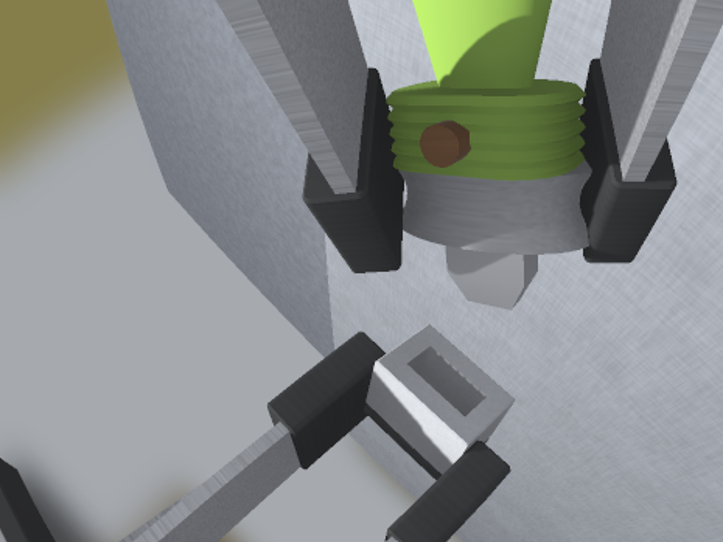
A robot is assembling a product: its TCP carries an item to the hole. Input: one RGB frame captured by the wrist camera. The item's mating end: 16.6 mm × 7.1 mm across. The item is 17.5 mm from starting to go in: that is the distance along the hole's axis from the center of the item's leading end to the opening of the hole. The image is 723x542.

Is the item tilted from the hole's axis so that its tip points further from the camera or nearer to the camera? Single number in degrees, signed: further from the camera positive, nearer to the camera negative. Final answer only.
-11
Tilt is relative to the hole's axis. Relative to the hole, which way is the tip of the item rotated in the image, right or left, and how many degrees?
Right, 24 degrees
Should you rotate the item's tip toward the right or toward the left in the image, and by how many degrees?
Toward the left, 24°
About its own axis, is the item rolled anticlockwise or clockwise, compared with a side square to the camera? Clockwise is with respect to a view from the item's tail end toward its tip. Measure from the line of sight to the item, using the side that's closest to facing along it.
clockwise
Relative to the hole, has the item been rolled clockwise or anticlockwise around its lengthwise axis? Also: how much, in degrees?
10° anticlockwise
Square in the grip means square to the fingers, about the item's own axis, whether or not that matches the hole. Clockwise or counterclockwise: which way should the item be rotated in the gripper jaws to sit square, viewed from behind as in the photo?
Counterclockwise
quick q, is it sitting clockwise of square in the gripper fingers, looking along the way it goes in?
yes
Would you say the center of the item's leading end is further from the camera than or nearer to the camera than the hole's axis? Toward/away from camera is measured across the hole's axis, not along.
further
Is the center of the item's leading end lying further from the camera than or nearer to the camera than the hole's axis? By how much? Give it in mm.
11 mm further
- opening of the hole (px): (447, 380)
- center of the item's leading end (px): (493, 300)
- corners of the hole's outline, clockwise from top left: (406, 363), (430, 346), (487, 396), (464, 416)
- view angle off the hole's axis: 36°
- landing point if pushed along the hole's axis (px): (469, 349)
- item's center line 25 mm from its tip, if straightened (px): (538, 208)
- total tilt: 26°
